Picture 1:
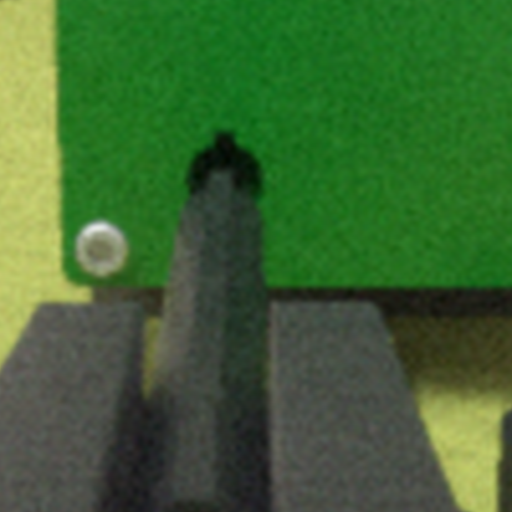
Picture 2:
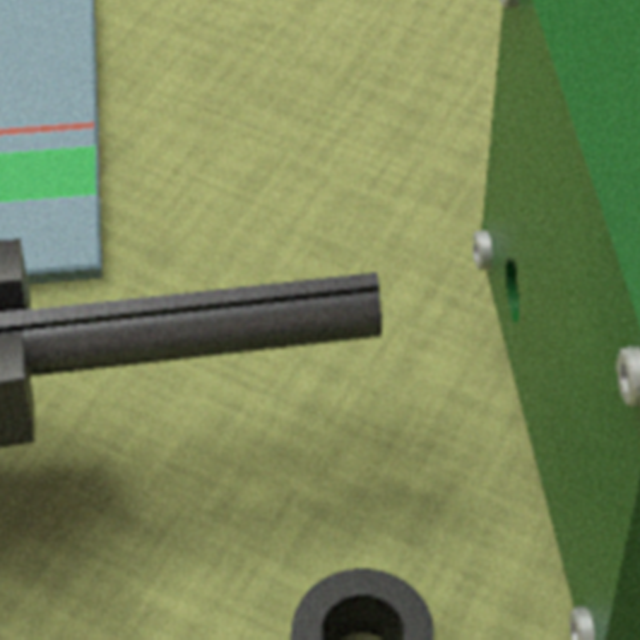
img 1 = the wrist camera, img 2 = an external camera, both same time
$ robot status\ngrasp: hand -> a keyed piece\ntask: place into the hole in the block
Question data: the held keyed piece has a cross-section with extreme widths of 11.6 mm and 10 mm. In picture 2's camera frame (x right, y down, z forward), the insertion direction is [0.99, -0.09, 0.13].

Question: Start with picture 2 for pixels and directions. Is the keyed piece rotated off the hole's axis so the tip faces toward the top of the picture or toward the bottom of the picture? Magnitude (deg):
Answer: 0°
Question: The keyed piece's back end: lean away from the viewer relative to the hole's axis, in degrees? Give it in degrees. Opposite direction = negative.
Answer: 0
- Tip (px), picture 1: (220, 226)
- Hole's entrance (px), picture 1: (224, 181)
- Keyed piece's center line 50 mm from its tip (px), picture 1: (208, 393)
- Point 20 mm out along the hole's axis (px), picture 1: (221, 223)
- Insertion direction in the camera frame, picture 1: [0.00, -0.23, 0.97]
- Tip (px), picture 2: (377, 305)
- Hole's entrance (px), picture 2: (512, 290)
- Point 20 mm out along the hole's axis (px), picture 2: (386, 304)
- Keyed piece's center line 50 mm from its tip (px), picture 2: (53, 341)
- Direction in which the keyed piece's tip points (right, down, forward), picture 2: [0.99, -0.09, 0.13]
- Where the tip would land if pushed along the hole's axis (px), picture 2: (512, 290)
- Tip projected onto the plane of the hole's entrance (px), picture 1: (224, 181)
